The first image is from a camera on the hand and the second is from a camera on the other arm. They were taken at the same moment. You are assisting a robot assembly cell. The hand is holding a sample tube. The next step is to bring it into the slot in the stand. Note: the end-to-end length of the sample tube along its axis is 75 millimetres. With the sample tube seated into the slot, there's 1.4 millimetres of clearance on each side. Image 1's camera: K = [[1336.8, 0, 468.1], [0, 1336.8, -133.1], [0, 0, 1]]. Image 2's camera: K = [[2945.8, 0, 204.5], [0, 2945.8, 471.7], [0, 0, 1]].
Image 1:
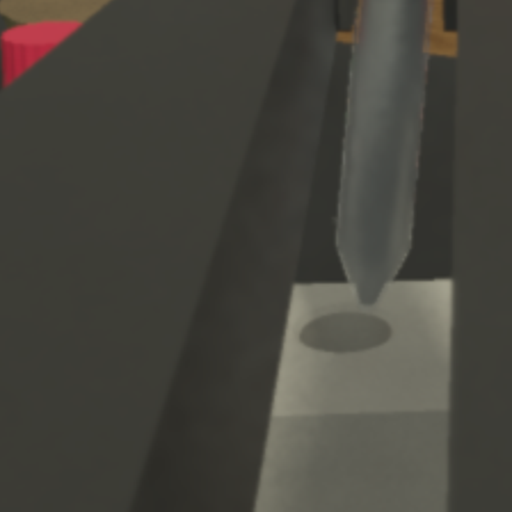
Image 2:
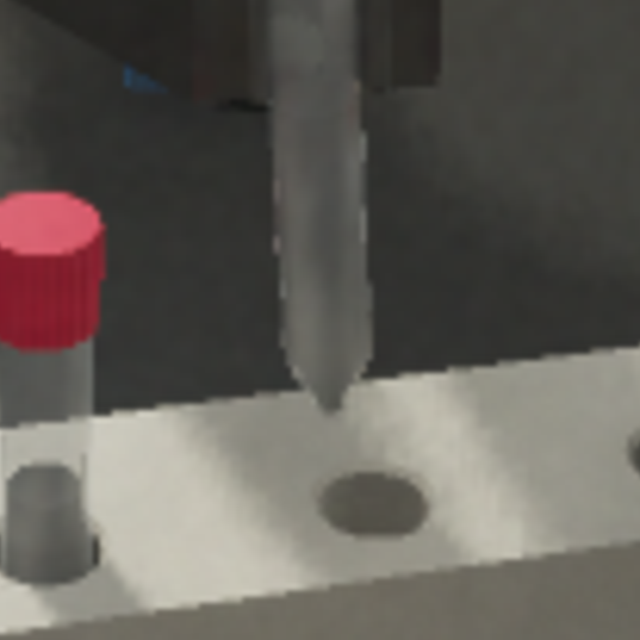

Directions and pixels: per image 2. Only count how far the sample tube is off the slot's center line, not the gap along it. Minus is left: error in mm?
-5.5 mm
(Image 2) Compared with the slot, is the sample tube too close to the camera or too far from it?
Too far
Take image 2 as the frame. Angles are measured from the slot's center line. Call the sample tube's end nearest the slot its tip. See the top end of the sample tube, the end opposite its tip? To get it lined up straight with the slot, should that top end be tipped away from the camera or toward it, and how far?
Away from the camera, 1.5 degrees.
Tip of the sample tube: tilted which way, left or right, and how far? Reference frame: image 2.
5.3° to the right
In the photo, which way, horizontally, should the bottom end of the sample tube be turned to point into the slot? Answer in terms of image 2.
Left
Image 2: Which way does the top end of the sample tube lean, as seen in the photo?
Left
